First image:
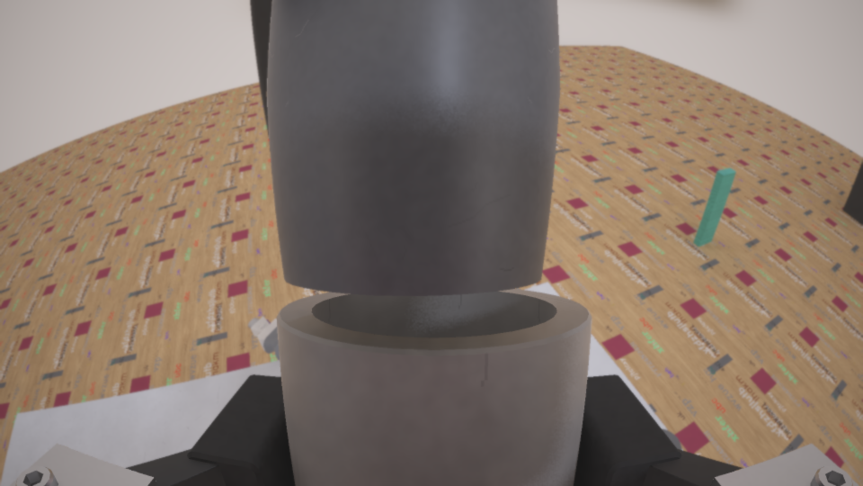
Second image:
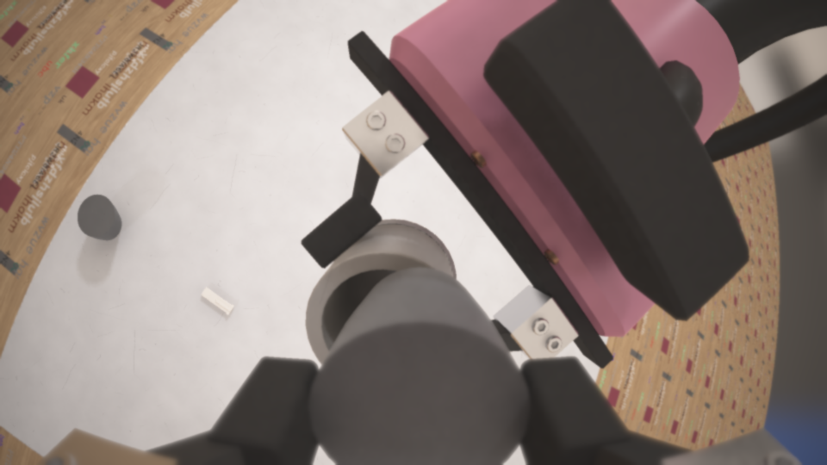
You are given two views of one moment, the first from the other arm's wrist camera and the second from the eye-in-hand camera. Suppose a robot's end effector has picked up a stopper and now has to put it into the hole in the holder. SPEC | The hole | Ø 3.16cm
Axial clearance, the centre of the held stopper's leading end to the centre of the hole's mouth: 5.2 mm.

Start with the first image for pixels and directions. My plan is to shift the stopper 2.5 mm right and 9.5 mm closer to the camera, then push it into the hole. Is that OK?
No. That move goes the wrong way. Move the stopper 2.5 mm right and 9.5 mm farther from the camera. Then slide it straight in.
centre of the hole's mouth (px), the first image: (434, 305)
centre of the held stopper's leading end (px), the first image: (413, 275)
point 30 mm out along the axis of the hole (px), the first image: (434, 79)
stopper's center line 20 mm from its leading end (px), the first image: (413, 90)
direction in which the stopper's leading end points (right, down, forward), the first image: [0.00, 1.00, 0.04]
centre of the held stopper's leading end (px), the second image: (419, 323)
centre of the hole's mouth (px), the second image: (383, 330)
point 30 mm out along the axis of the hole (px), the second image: (370, 398)
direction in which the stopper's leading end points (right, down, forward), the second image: [0.01, -0.19, 0.98]
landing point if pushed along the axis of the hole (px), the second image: (419, 314)
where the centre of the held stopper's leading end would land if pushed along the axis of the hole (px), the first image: (413, 322)
